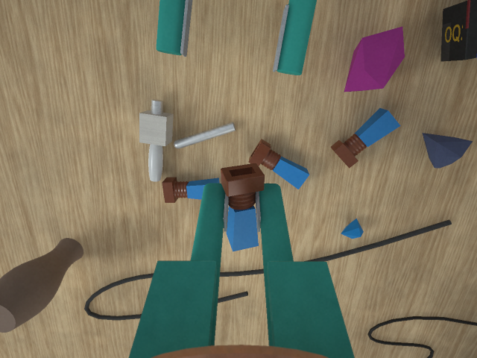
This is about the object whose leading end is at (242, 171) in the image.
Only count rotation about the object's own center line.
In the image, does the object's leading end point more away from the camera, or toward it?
toward
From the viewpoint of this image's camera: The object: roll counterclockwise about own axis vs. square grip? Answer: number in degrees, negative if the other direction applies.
16.8
